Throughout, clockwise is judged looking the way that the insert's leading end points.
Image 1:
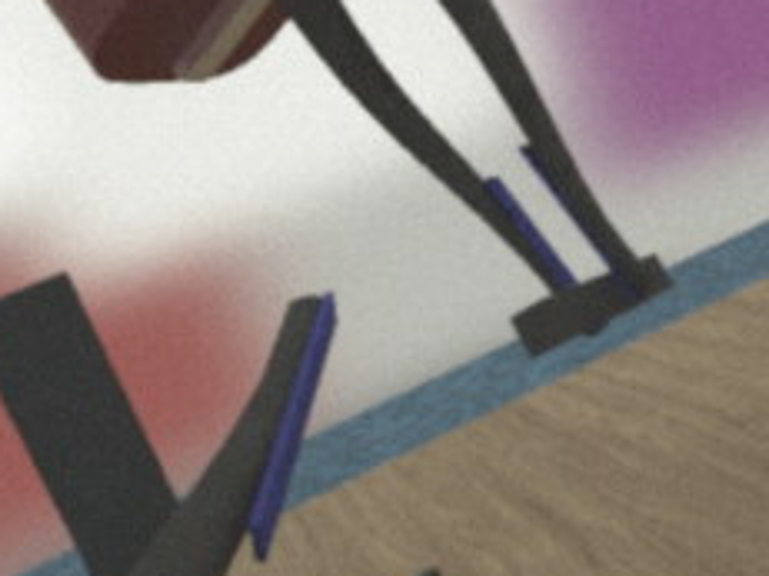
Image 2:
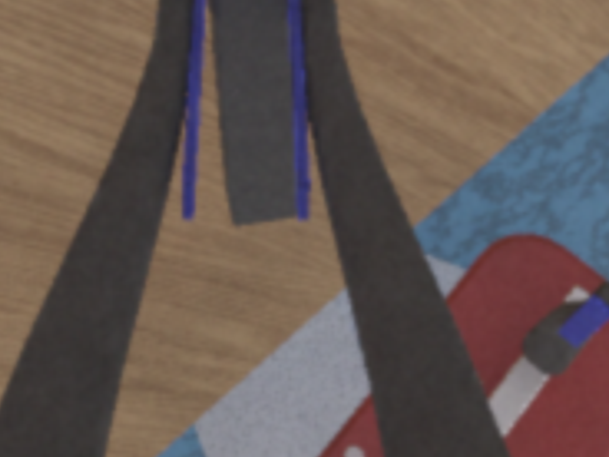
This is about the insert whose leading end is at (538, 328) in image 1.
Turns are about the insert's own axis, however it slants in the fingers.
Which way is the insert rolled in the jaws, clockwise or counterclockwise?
Counterclockwise
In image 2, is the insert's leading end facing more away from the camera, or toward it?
Away
